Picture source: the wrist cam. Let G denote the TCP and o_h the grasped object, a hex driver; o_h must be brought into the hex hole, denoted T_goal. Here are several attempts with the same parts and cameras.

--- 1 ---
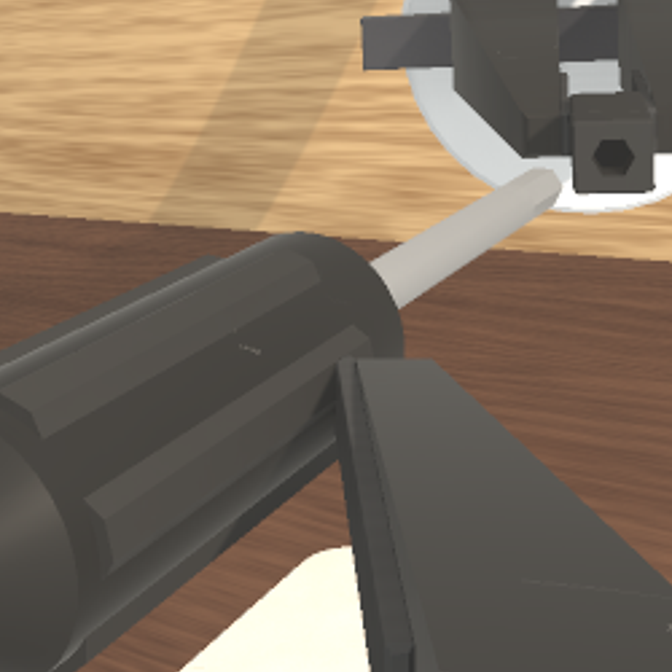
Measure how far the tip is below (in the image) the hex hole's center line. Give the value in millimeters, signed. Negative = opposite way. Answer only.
+1.2
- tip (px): (544, 186)
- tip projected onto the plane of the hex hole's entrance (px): (544, 164)
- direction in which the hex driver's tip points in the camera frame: [0.49, -0.18, 0.85]

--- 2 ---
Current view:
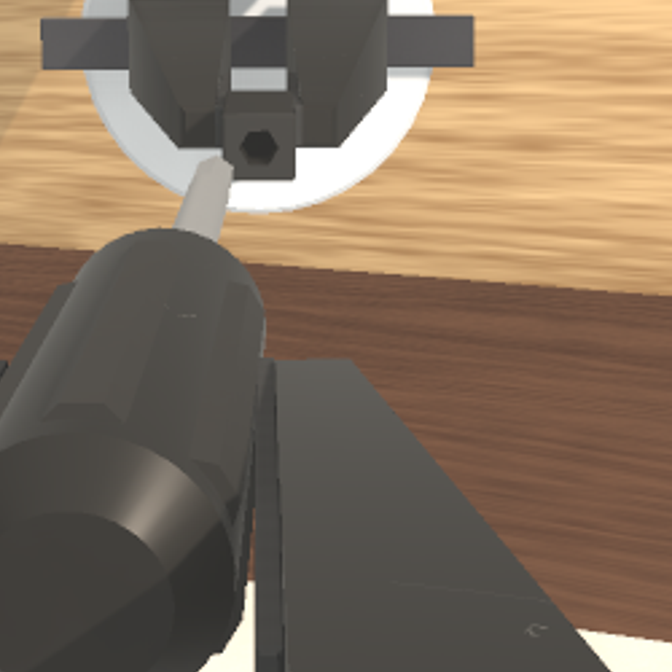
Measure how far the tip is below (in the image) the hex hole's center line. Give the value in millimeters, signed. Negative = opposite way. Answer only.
+0.5
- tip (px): (215, 173)
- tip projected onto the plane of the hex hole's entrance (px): (218, 152)
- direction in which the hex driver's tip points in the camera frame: [0.03, -0.20, 0.98]

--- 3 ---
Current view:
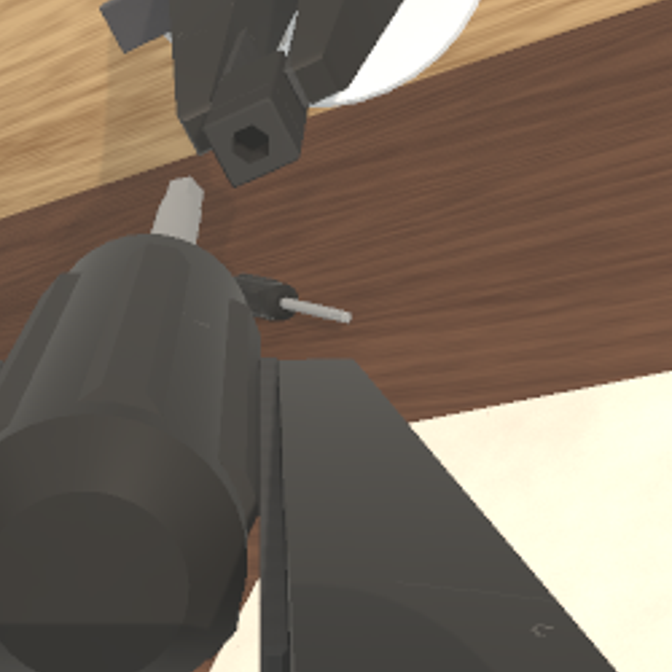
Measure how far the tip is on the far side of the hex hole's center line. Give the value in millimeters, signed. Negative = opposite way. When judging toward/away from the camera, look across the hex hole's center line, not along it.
+5.7
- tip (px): (184, 194)
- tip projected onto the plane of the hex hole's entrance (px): (193, 170)
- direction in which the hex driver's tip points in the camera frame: [-0.02, -0.17, 0.99]

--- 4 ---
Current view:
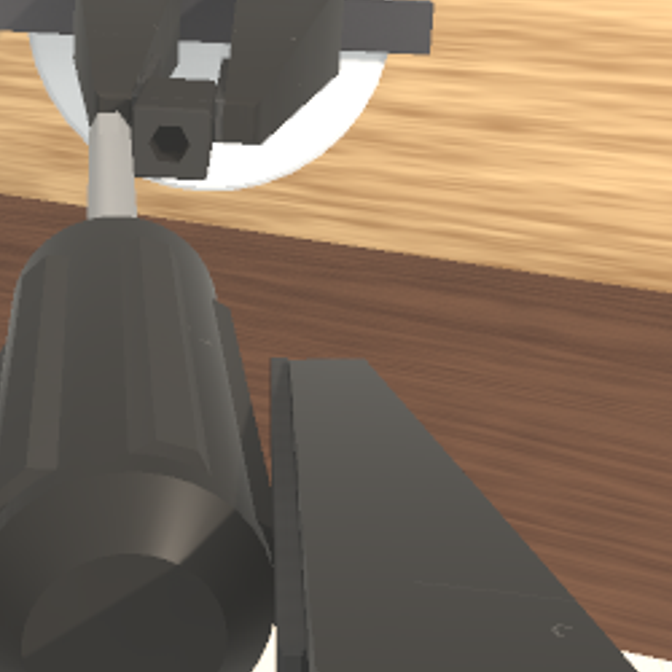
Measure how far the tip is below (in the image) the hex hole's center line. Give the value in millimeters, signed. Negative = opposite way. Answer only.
-3.1
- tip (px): (109, 129)
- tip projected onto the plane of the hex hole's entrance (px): (114, 119)
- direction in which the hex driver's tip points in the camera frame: [-0.13, -0.28, 0.95]

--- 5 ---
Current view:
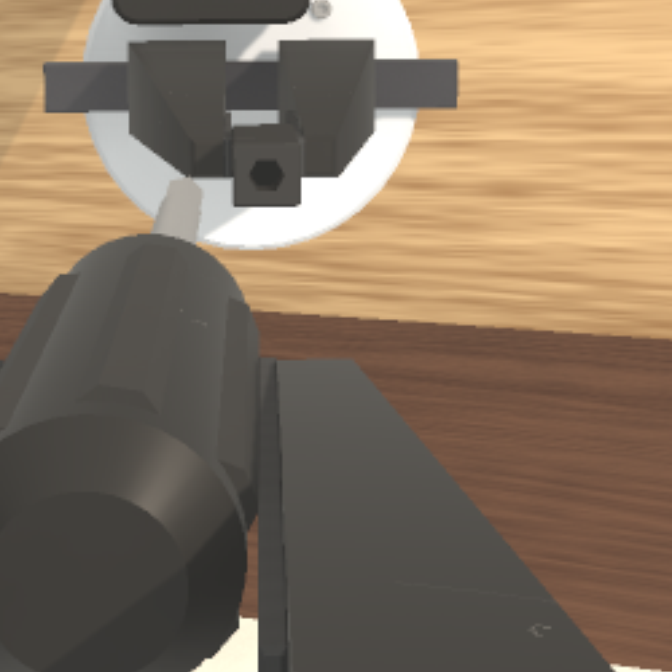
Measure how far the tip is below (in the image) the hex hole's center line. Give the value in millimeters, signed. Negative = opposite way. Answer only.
-2.1
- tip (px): (184, 194)
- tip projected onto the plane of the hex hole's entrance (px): (190, 161)
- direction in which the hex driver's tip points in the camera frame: [-0.02, -0.17, 0.99]

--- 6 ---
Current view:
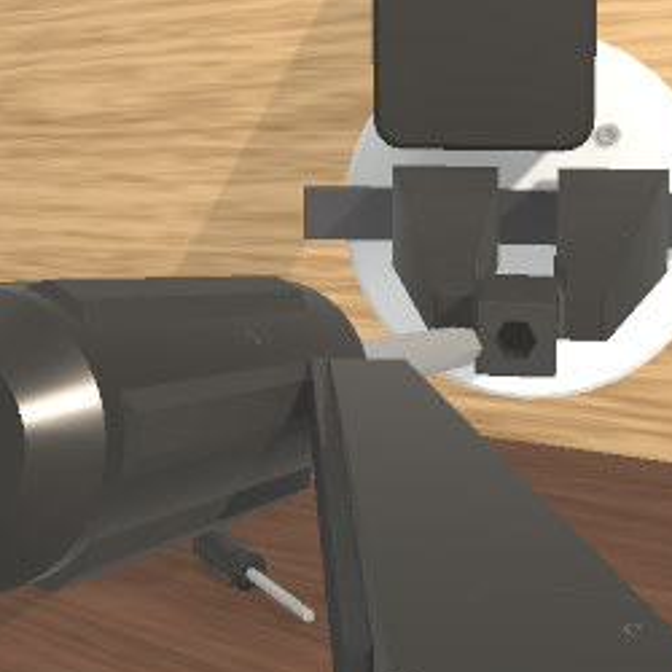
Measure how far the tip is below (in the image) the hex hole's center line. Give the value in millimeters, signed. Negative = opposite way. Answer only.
-0.1
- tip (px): (462, 346)
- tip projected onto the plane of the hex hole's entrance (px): (465, 337)
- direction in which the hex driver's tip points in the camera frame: [0.39, 0.08, 0.92]

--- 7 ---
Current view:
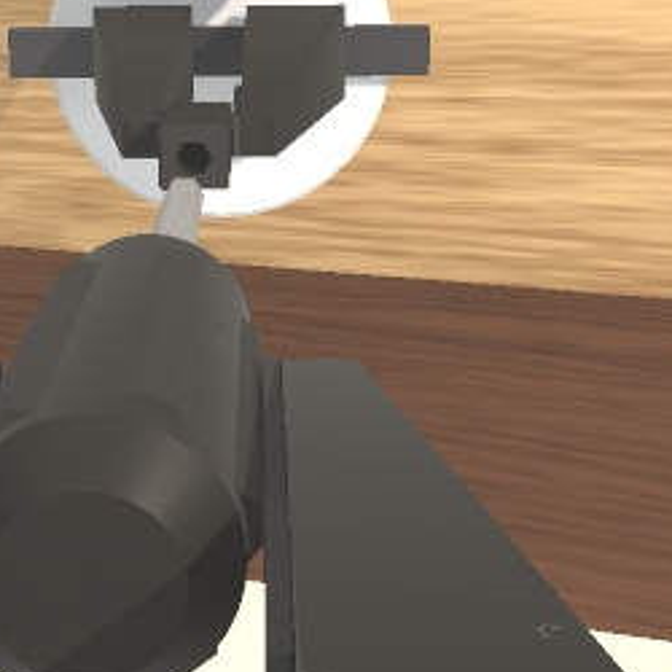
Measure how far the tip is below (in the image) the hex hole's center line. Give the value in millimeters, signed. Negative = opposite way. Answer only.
0.0
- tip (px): (184, 194)
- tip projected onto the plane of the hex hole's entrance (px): (193, 158)
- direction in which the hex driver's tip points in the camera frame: [-0.02, -0.17, 0.99]

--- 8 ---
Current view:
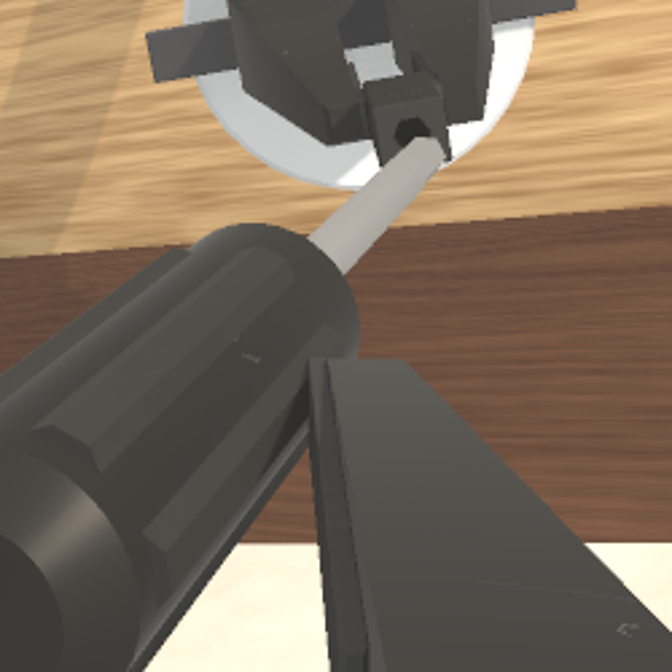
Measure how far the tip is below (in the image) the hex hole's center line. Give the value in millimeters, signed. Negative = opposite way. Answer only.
-2.0
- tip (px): (426, 154)
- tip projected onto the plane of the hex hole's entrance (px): (410, 120)
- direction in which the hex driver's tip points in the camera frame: [0.33, -0.23, 0.91]
